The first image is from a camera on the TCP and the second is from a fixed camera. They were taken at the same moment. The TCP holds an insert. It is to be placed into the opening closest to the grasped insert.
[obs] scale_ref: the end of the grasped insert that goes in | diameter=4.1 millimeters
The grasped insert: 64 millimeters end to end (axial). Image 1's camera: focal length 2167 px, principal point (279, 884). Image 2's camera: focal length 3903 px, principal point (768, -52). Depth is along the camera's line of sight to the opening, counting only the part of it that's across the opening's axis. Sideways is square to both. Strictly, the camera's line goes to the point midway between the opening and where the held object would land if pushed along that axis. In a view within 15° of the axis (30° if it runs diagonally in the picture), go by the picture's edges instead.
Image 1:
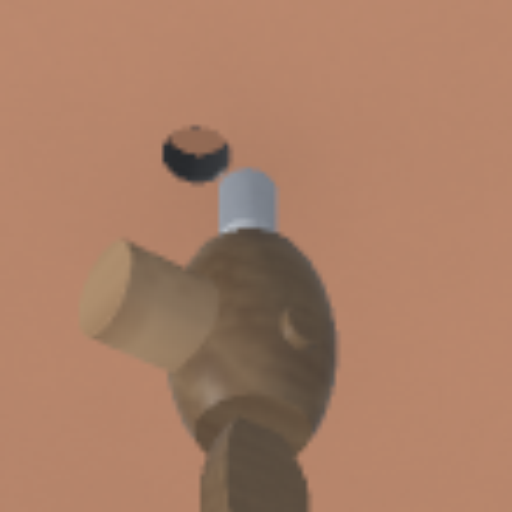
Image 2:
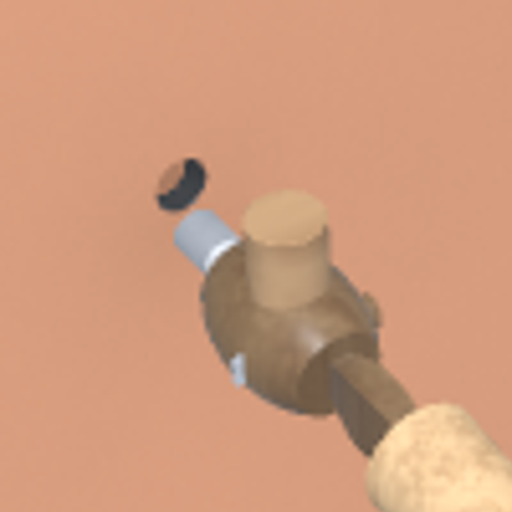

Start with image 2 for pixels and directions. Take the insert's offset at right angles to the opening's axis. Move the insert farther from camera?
No

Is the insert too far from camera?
Yes

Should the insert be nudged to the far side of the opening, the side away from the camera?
No

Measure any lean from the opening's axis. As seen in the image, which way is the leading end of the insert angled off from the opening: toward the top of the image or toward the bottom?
top

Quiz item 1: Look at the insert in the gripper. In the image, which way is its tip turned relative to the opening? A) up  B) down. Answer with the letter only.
A

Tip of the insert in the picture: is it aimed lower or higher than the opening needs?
higher

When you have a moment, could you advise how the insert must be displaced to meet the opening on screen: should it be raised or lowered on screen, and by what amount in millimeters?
Raised, 2.1 mm

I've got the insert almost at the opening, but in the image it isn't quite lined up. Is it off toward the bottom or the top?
bottom
